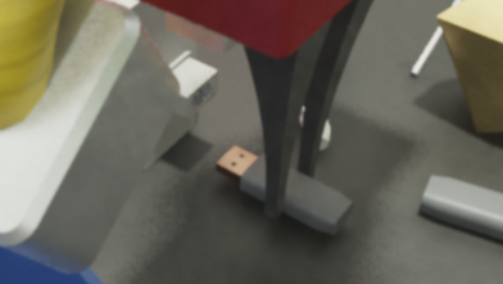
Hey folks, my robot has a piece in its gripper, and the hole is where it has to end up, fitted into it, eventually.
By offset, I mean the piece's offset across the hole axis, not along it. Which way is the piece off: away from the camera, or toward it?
away

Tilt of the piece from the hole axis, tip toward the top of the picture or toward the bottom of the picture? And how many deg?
0 degrees
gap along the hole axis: 11.2 mm
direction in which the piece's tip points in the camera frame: [-0.78, -0.46, 0.43]
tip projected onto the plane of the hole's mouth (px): (201, 145)
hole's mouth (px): (203, 94)
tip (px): (225, 157)
